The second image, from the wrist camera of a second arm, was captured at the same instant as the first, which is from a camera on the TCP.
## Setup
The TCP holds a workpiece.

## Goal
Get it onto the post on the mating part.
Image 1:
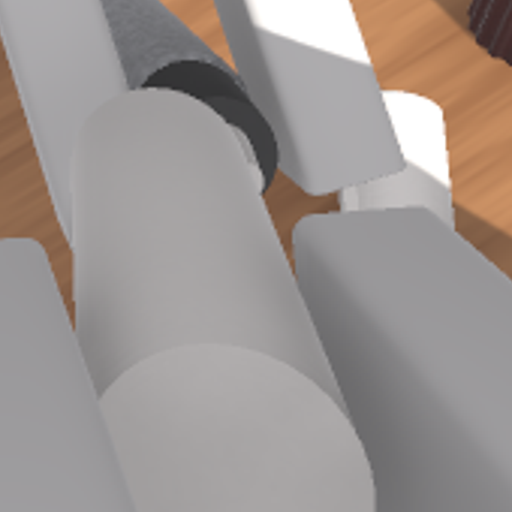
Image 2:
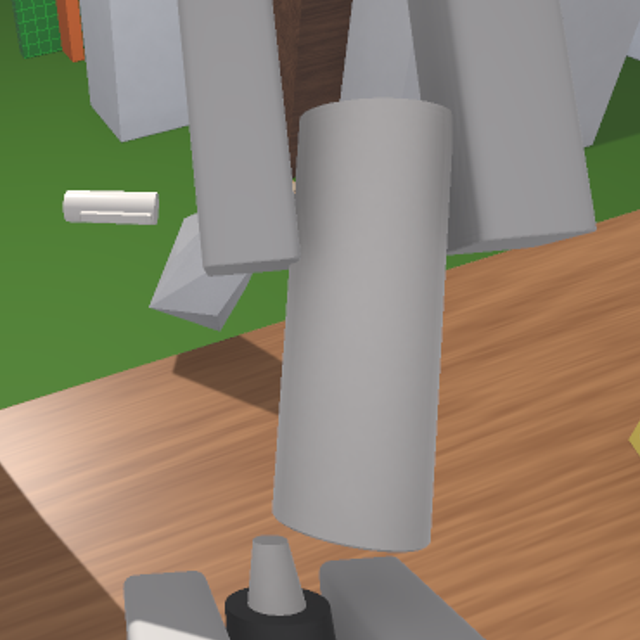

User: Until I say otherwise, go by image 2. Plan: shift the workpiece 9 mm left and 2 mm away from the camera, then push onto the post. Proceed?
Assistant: Not yet. Tilt the workpiece's tail end 10° left, pivoting on its leading end. Then make that move, and push it straight on.
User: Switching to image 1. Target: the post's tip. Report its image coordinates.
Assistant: x=243, y=181
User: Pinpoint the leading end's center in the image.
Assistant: x=158, y=173
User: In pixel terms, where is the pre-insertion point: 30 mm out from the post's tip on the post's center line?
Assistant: x=370, y=334
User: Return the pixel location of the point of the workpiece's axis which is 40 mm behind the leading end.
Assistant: x=206, y=404
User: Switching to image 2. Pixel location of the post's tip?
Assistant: x=270, y=540
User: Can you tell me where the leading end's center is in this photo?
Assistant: x=347, y=526
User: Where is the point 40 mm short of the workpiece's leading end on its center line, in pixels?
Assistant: x=369, y=190
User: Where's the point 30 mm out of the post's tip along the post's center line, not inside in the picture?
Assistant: x=245, y=297
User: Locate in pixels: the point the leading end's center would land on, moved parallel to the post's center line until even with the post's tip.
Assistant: x=350, y=545
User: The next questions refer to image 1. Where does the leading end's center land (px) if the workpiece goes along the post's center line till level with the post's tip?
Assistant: x=152, y=165
